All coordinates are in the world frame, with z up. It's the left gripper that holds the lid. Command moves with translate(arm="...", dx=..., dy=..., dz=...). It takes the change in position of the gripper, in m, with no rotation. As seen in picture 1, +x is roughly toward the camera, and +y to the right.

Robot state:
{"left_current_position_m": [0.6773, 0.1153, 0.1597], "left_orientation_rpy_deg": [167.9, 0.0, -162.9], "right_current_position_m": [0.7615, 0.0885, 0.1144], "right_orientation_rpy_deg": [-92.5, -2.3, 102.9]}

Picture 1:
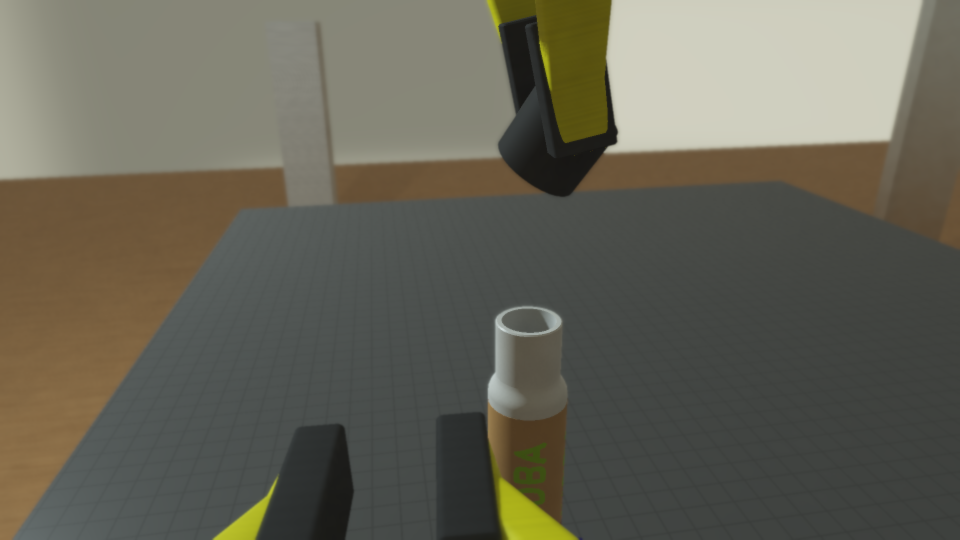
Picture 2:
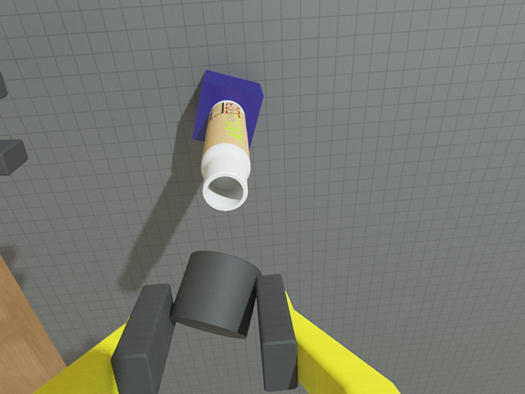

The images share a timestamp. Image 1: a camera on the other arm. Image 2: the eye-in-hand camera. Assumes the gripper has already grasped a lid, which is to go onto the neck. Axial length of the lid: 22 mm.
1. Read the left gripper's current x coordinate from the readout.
0.6773
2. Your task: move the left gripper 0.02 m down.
translate(arm="left", dx=0.0000, dy=0.0000, dz=-0.0200)
